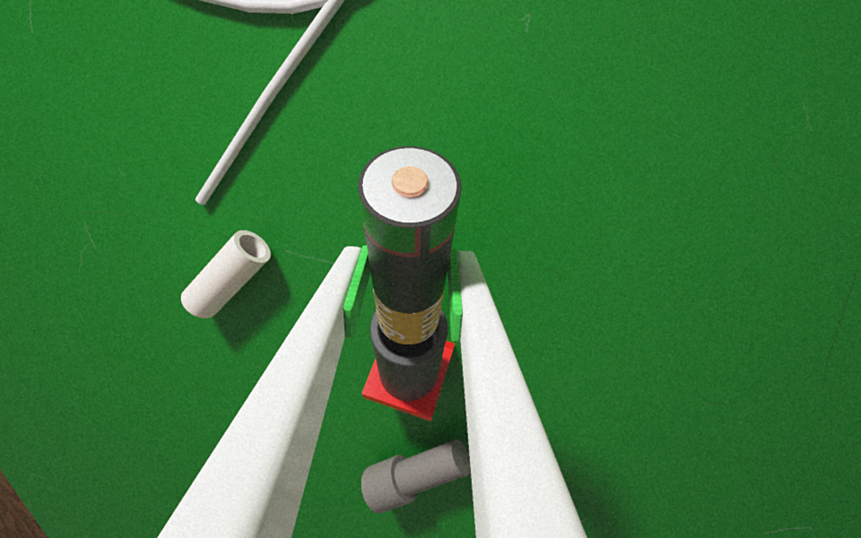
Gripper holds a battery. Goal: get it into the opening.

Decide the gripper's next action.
It's lined up and straight, so guide it straight in.
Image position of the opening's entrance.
(409, 327)
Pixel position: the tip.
(408, 315)
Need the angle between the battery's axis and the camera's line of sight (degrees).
22
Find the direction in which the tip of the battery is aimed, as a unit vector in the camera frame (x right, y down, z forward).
[-0.03, 0.47, 0.88]
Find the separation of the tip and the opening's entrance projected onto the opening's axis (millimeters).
11.4
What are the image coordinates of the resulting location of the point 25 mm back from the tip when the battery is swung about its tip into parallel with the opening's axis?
(408, 282)
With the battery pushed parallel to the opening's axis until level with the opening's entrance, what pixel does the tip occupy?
(408, 327)
